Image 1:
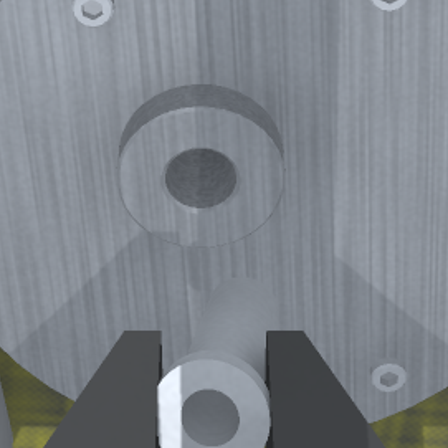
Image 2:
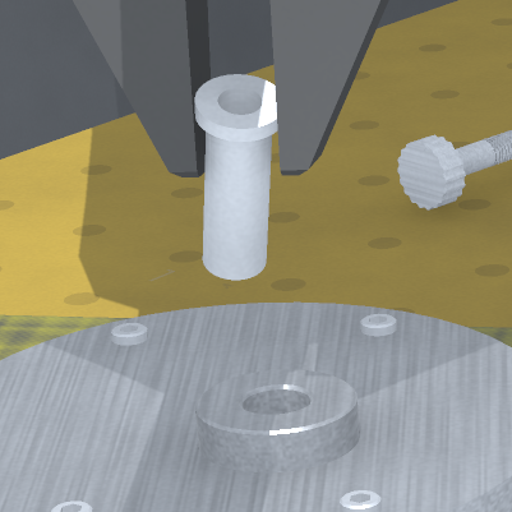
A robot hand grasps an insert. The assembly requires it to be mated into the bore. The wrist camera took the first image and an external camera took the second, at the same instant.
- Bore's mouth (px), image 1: (200, 181)
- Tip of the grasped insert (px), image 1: (243, 312)
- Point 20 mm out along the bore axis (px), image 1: (199, 288)
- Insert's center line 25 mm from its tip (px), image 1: (210, 416)
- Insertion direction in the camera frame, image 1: [0.00, -0.41, 0.91]
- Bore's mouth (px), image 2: (276, 399)
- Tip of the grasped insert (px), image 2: (234, 259)
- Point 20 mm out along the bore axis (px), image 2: (264, 254)
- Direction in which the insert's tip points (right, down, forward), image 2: [-0.11, 0.72, 0.69]
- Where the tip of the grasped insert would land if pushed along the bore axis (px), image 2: (244, 383)
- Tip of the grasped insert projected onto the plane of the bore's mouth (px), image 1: (239, 218)
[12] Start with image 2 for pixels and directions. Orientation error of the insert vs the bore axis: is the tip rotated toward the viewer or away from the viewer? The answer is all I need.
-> Away
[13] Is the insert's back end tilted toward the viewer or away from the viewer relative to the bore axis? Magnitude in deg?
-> Toward, 20°
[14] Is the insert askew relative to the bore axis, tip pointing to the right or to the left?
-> Left
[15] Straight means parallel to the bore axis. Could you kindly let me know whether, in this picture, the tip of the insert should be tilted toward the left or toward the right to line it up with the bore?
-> The tip should be tilted toward the right.
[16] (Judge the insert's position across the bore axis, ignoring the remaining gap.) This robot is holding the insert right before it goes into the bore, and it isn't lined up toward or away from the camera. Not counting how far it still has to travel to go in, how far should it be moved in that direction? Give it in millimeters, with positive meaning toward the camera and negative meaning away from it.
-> +6.3 mm
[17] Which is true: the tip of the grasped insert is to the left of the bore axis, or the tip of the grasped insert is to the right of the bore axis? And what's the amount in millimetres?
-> Left, 3.9 mm
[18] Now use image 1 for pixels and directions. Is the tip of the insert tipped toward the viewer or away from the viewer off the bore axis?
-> Away
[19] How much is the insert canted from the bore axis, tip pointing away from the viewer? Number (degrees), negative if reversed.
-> 19
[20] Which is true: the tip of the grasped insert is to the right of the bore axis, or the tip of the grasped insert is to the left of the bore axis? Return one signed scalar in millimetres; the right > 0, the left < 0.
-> 4.8
